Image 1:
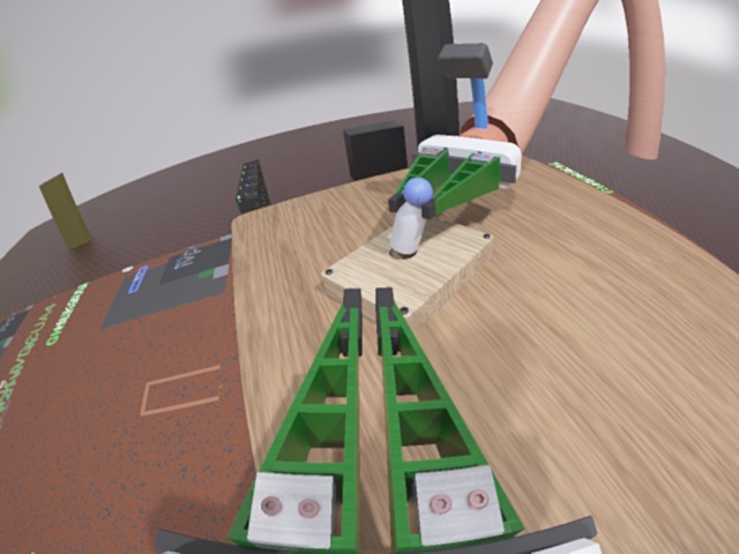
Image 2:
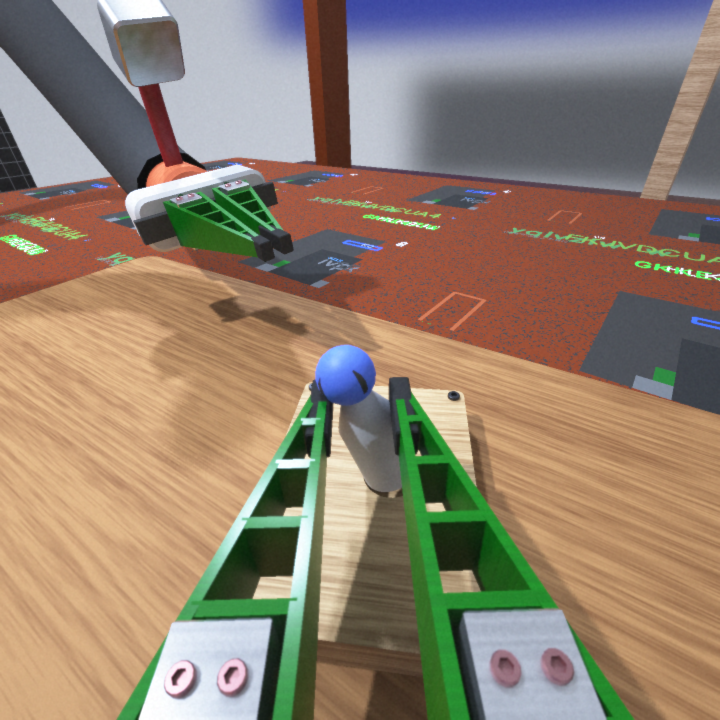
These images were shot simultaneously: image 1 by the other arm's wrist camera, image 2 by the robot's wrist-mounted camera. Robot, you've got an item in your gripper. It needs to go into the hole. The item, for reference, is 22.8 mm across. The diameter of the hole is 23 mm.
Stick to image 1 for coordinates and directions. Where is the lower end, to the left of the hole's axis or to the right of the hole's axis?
right
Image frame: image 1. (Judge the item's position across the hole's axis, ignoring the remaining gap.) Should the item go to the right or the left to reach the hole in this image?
The left
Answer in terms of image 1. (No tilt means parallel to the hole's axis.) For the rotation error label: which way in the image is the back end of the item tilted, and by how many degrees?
Right, 15°
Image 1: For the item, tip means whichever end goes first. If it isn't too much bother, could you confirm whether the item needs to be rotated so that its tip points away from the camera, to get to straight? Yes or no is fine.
No
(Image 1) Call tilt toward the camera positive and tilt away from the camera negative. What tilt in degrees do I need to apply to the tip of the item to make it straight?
+11°
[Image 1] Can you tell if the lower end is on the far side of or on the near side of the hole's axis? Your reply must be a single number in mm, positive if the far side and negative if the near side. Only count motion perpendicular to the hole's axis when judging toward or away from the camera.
+1.6
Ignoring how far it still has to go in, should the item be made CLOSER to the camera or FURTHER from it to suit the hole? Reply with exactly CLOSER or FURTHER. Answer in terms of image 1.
CLOSER
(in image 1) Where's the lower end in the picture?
[403, 244]
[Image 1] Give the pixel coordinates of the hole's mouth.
[403, 251]
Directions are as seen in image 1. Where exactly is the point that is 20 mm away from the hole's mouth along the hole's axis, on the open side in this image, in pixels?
[401, 230]
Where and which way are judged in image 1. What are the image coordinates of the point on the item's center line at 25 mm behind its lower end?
[410, 220]
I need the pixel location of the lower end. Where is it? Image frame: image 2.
[390, 468]
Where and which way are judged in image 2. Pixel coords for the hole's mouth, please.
[390, 474]
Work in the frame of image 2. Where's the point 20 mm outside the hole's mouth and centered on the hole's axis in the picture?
[391, 441]
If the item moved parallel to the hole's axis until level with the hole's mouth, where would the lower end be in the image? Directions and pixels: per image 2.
[390, 478]
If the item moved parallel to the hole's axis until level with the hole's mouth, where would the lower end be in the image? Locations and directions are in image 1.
[404, 250]
